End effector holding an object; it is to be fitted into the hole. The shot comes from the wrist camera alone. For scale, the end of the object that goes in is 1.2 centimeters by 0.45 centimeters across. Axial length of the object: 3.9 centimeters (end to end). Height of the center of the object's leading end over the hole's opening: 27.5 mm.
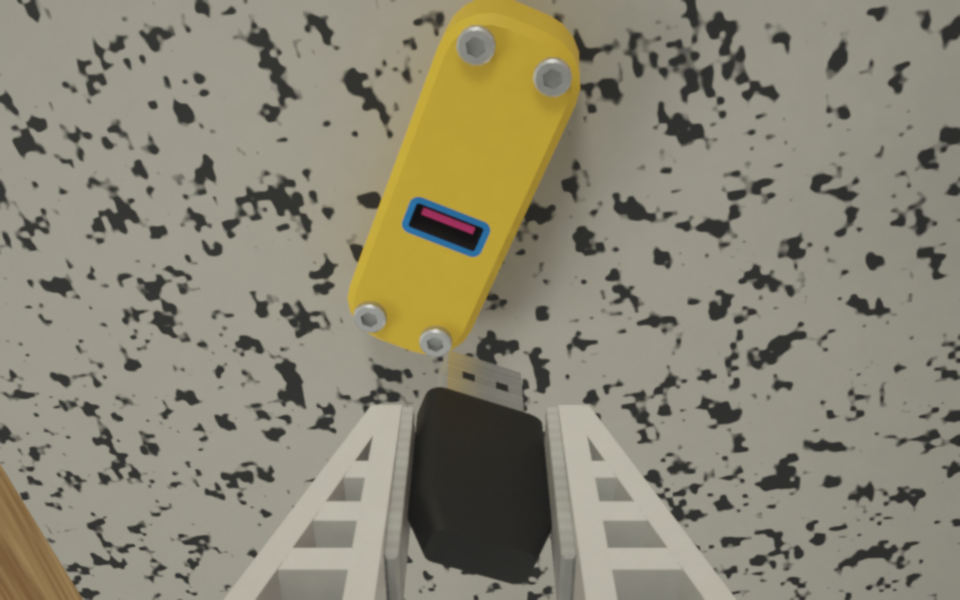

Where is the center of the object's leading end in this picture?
(480, 372)
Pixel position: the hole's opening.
(445, 227)
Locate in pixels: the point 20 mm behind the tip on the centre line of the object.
(480, 454)
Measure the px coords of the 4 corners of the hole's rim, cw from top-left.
(417, 202), (484, 228), (474, 251), (407, 226)
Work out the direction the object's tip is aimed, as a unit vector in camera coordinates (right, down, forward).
[0.00, -0.49, 0.87]
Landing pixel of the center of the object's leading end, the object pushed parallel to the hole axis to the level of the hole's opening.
(492, 285)
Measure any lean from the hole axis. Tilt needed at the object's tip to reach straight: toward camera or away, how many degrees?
Toward, 2°
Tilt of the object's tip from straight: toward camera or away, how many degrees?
Away, 2°
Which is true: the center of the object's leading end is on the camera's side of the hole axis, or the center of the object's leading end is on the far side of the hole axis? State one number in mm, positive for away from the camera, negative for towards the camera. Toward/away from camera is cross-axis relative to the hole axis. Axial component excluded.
9.5
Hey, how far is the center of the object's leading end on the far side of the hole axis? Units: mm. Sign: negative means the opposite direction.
9.5
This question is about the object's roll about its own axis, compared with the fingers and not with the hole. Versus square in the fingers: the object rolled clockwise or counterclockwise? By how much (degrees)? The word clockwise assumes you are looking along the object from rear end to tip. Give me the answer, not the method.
21 degrees clockwise
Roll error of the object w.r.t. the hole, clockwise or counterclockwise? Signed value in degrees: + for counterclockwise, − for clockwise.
1
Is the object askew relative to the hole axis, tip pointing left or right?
left
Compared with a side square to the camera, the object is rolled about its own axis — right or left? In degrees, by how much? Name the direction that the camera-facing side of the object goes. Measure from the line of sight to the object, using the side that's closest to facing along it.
21 degrees right
